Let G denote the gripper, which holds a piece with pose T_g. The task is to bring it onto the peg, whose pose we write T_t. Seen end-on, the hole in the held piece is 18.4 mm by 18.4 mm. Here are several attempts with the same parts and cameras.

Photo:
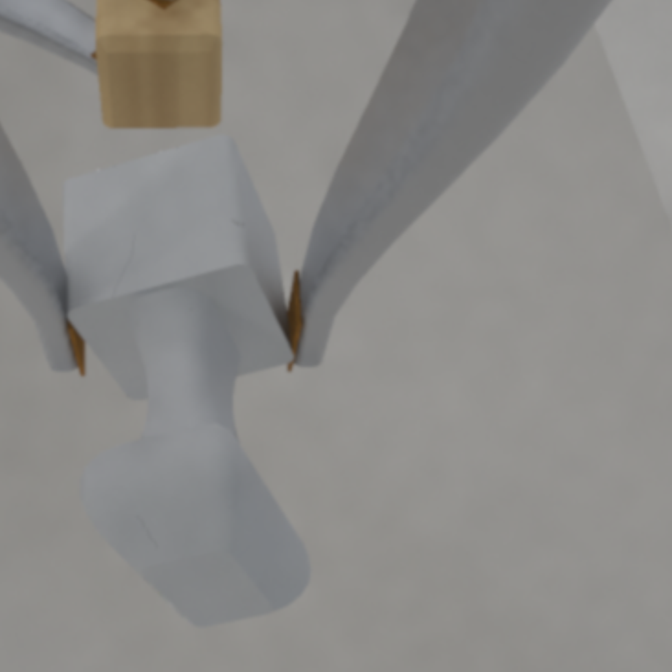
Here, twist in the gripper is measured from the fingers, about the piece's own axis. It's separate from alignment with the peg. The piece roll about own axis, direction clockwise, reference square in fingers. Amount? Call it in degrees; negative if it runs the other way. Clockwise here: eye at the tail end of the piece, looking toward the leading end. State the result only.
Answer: -18
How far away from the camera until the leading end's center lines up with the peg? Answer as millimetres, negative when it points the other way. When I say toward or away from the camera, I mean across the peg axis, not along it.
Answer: +2
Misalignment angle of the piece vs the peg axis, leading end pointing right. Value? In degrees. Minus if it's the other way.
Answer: -4
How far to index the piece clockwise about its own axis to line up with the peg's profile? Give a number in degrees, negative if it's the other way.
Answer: +18

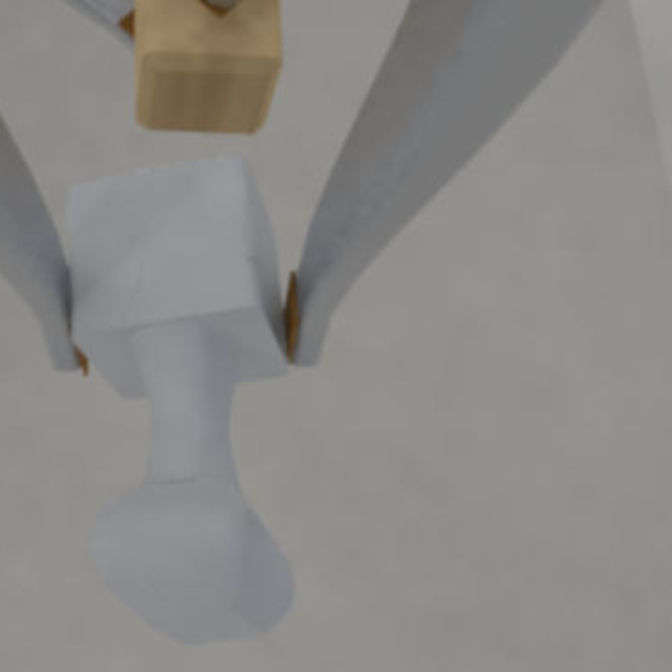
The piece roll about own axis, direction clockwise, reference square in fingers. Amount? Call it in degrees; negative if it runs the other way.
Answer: -13
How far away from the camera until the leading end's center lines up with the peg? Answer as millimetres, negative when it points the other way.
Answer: -3
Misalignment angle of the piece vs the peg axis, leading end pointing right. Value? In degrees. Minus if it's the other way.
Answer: -3
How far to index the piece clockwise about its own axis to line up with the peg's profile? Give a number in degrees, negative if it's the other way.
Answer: +19

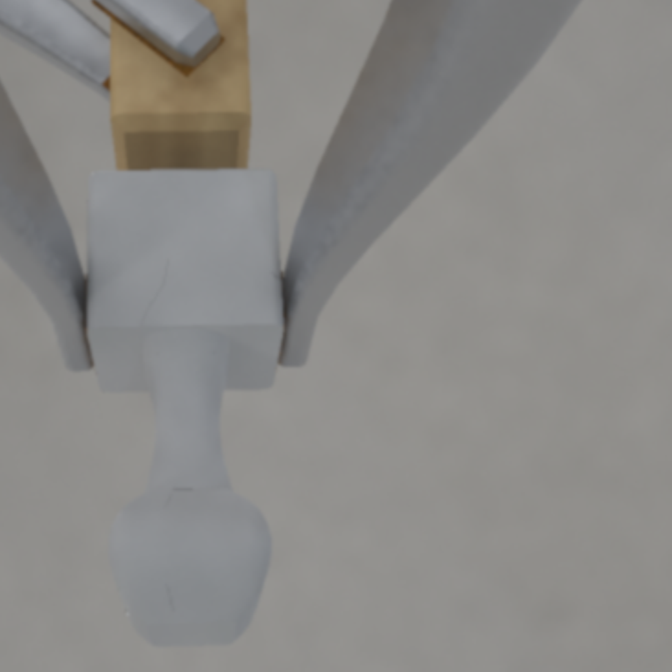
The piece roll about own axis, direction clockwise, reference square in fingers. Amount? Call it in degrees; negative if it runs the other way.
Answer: 0
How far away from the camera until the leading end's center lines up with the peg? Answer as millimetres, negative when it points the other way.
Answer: 0
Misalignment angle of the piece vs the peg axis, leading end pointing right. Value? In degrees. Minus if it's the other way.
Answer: 0
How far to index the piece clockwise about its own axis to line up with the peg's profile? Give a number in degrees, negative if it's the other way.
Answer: 0

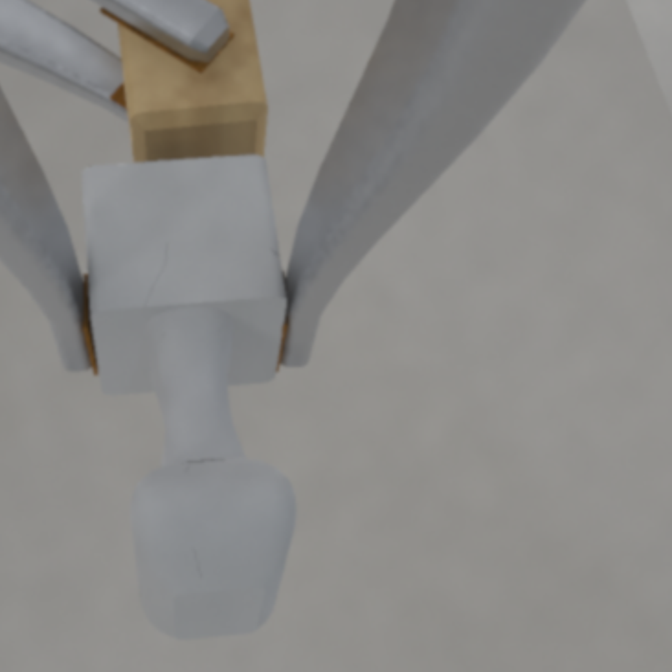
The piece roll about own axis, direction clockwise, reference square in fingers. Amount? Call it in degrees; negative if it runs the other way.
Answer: +1
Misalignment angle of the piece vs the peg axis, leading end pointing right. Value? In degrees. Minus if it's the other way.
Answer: +1
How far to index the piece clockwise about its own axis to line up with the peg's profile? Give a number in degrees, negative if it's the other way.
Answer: -1

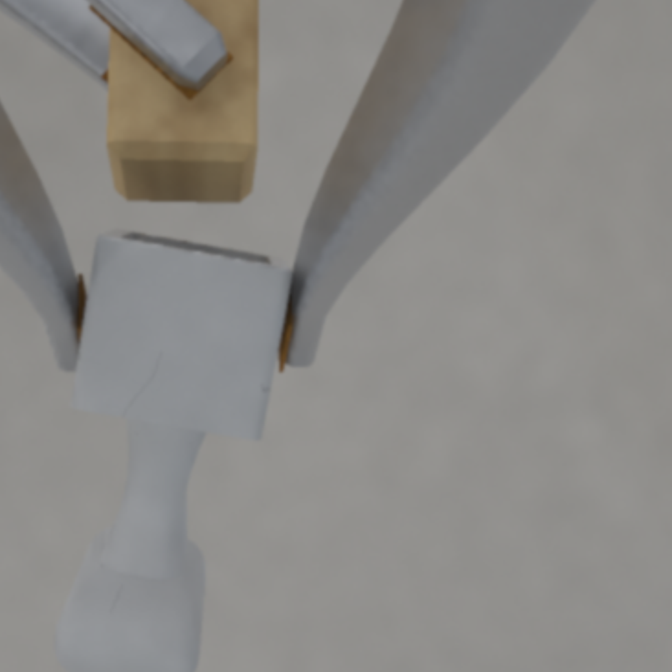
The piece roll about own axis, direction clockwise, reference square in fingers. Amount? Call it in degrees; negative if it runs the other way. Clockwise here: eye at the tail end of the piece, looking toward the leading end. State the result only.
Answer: -3
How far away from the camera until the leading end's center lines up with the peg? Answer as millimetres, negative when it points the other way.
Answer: -1
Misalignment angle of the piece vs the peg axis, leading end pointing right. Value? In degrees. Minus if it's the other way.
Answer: +9
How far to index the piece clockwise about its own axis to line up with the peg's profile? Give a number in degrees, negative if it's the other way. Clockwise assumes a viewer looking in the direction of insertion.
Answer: 0

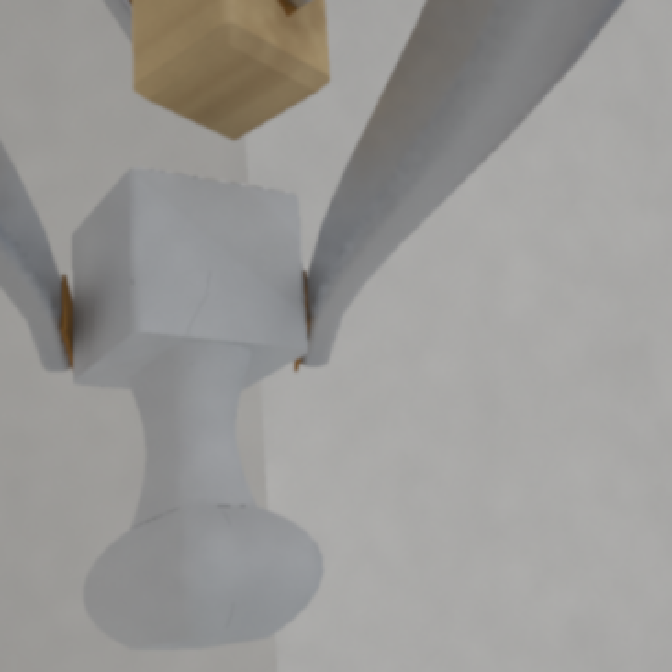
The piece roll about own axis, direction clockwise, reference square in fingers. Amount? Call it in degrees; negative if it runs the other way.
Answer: +24
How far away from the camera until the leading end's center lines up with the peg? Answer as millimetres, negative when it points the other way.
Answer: -14
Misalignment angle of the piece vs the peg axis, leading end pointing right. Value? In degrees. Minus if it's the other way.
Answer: -1
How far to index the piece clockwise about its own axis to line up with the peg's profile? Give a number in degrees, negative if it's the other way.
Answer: +18

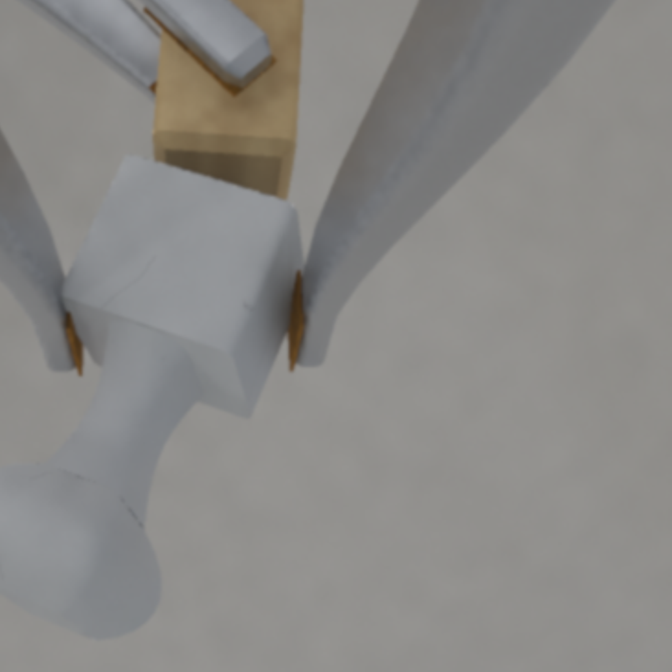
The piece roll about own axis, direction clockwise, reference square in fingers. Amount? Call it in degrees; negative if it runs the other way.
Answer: -9
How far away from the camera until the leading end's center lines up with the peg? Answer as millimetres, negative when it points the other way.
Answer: -2
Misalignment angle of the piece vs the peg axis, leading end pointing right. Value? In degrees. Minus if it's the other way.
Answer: +19
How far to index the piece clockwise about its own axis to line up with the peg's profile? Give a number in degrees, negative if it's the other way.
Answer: +9
